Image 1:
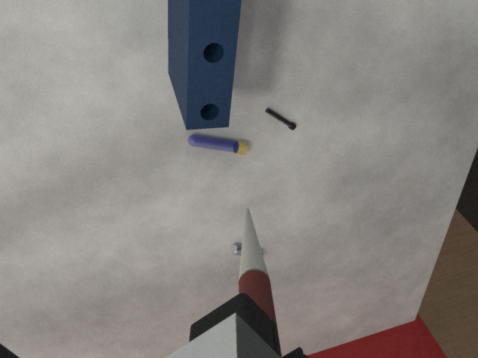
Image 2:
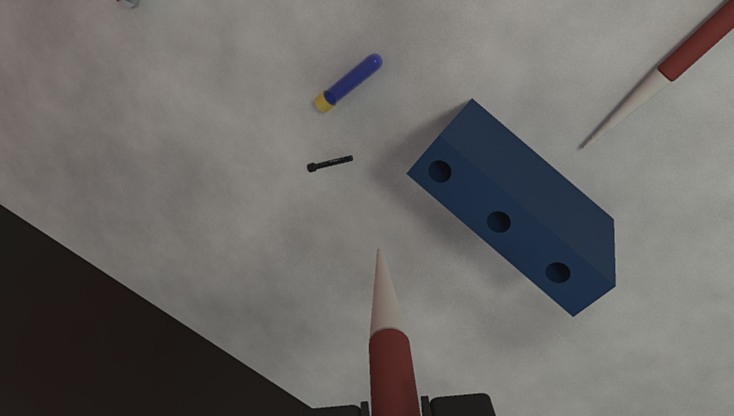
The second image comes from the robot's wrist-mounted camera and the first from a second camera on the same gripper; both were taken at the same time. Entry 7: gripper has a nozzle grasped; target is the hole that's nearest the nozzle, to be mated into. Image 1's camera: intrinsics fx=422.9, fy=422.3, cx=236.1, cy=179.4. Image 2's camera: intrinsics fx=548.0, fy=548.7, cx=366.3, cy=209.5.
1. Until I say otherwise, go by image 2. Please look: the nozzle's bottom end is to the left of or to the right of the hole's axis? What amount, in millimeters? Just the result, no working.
0 mm
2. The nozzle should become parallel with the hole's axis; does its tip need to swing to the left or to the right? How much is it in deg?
Right, 23 degrees
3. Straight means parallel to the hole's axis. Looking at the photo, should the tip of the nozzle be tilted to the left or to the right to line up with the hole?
To the right.
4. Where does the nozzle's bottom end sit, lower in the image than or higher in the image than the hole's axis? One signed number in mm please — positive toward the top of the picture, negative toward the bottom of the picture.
1
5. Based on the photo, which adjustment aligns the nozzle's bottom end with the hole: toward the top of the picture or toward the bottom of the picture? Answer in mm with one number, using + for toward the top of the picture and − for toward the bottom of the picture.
-1
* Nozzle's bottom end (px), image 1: (247, 210)
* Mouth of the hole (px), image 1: (209, 112)
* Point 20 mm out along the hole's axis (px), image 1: (217, 131)
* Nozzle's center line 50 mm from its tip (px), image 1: (253, 279)
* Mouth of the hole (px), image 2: (439, 171)
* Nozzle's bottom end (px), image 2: (380, 250)
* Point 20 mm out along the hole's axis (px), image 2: (428, 187)
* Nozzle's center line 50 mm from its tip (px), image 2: (388, 340)
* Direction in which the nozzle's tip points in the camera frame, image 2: [-0.02, -0.40, 0.92]
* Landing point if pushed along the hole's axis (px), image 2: (440, 169)
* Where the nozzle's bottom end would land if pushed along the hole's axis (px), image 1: (207, 112)
